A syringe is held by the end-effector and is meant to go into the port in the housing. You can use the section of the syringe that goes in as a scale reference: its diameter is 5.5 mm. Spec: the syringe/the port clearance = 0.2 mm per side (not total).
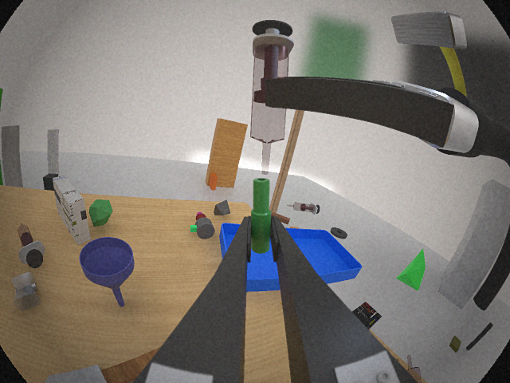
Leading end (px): (264, 173)
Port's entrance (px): (261, 179)
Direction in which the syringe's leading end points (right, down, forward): [-0.05, 0.94, 0.35]
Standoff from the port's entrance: 3.6 mm
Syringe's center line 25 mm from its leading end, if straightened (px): (265, 135)
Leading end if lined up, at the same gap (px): (261, 174)
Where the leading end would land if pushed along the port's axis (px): (264, 179)

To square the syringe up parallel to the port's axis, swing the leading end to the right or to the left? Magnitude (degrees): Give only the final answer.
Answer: 3 degrees right

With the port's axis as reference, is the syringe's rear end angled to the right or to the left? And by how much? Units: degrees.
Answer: 3 degrees right

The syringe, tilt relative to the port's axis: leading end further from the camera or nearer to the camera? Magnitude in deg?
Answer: 4 degrees further

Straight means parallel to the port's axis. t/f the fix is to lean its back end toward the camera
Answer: false

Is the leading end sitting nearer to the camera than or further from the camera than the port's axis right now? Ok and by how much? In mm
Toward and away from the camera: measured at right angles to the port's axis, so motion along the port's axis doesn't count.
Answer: Unclear from this view: probably between 2.0 mm nearer and 11.0 mm further. I'd look again from closer, or from another side.
